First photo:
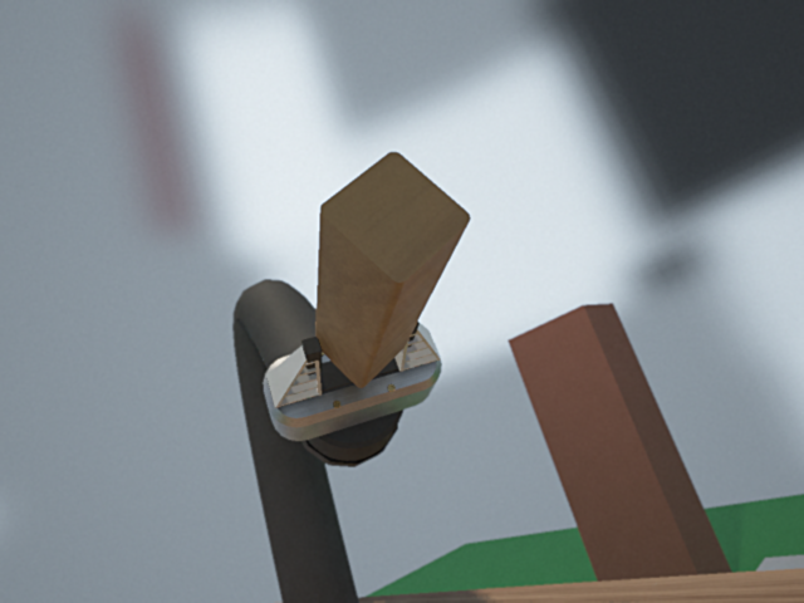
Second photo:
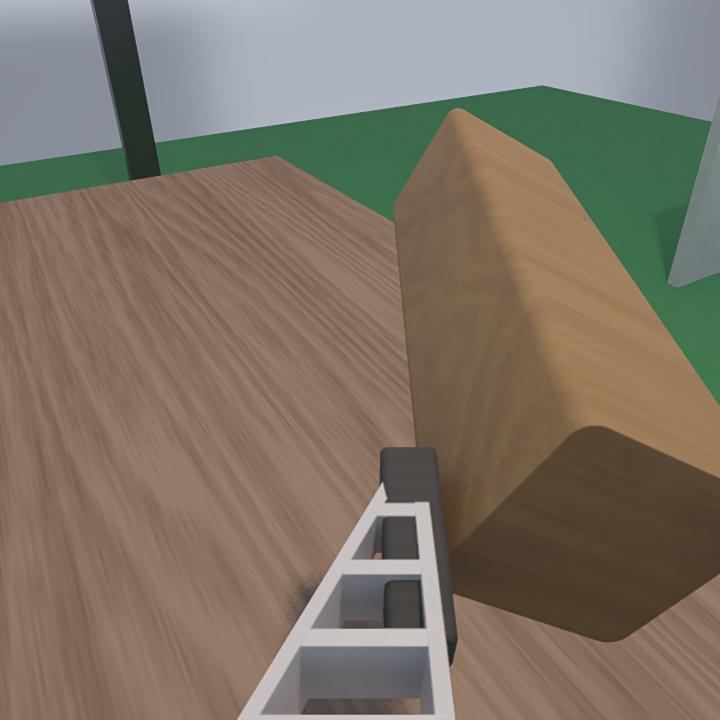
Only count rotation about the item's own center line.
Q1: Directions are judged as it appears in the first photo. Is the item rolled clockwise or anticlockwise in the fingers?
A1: Anticlockwise
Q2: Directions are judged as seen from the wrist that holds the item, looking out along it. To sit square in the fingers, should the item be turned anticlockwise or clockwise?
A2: Anticlockwise
